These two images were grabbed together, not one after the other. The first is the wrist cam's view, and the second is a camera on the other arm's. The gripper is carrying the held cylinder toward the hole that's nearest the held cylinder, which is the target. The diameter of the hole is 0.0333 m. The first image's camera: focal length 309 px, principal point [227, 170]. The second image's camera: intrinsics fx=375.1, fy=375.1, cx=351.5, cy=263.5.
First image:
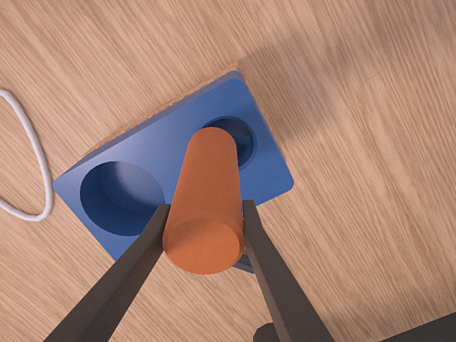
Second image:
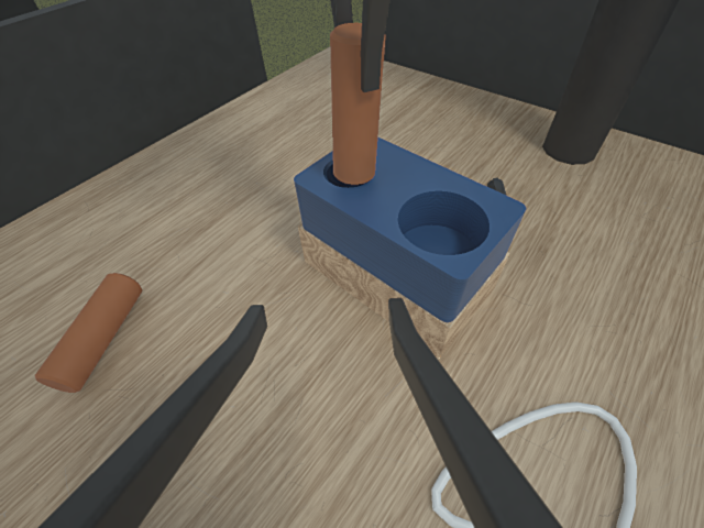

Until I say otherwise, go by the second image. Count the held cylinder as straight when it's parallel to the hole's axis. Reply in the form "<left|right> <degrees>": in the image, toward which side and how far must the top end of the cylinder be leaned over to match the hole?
left 3.0
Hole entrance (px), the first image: [226, 145]
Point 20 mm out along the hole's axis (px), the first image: [226, 157]
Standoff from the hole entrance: 3 mm
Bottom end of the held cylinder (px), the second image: [354, 173]
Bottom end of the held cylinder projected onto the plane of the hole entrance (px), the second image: [354, 177]
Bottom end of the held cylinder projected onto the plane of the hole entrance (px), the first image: [212, 147]
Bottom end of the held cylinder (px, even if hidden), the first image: [212, 149]

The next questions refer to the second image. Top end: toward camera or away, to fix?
toward
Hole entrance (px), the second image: [349, 170]
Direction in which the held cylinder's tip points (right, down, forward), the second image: [-0.02, 0.66, 0.75]

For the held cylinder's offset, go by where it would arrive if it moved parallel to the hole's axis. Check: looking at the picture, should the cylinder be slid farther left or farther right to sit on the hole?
Farther left

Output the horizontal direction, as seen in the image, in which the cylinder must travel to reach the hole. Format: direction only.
left

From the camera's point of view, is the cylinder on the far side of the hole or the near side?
The near side

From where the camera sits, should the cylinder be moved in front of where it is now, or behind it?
behind
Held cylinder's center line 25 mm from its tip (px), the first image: [210, 167]
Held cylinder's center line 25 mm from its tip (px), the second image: [355, 141]

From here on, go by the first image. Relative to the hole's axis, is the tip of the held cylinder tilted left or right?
Left

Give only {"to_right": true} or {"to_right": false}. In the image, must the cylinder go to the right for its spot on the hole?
{"to_right": true}

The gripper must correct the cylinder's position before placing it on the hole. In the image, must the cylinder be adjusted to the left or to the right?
To the right
